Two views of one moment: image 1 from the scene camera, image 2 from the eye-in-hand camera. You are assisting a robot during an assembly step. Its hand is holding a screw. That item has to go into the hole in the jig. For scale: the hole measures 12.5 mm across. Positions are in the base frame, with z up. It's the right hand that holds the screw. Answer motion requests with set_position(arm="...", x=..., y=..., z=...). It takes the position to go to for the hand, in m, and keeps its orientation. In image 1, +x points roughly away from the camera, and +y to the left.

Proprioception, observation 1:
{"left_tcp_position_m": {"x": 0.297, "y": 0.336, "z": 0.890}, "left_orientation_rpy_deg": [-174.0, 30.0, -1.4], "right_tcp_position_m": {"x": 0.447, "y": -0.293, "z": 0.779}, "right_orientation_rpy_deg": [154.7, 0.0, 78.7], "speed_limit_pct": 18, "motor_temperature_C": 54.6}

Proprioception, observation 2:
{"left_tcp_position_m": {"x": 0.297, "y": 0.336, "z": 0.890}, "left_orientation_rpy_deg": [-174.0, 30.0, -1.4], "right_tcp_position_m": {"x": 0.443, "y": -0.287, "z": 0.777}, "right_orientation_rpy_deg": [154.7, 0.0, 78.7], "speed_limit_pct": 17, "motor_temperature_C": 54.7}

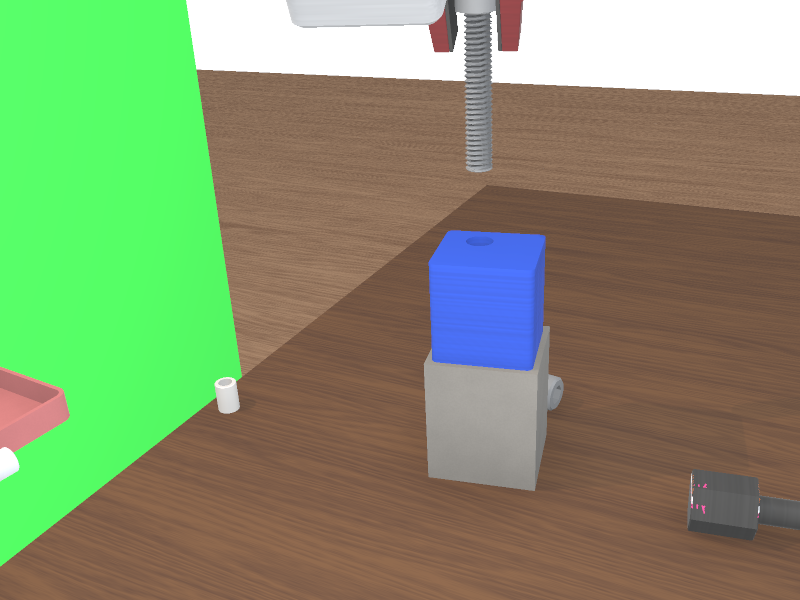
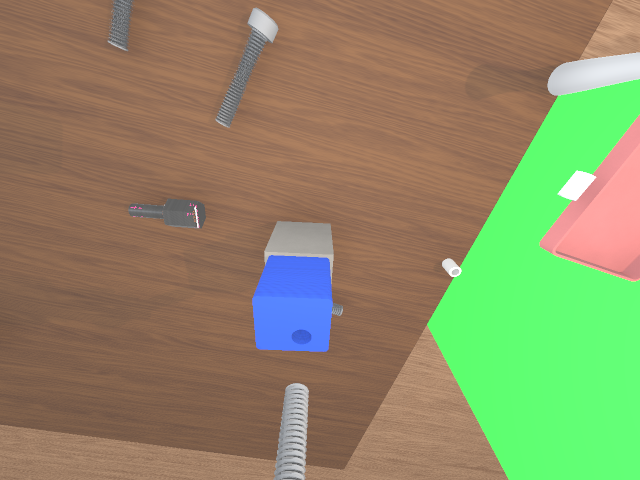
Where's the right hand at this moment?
{"x": 0.443, "y": -0.287, "z": 0.777}
